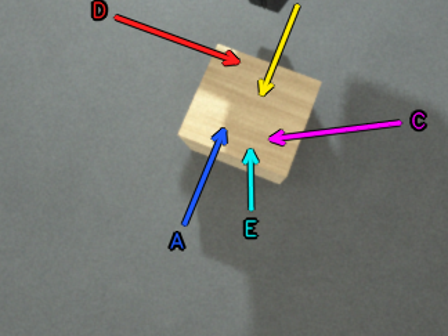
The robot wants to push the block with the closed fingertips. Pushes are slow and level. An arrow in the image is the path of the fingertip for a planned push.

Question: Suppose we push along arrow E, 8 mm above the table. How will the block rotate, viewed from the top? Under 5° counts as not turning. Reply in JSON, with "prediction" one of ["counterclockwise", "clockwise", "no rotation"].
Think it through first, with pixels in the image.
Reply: The push goes from (251, 208) to (250, 151).
In the image, it goes mostly up.
The center of mass is at (250, 118). Projected to the push's height, it's at (250, 123).
The push's line passes through the center of mass.
Pushing up, through the center of mass, slides it with almost no turn.
Answer: {"prediction": "no rotation"}
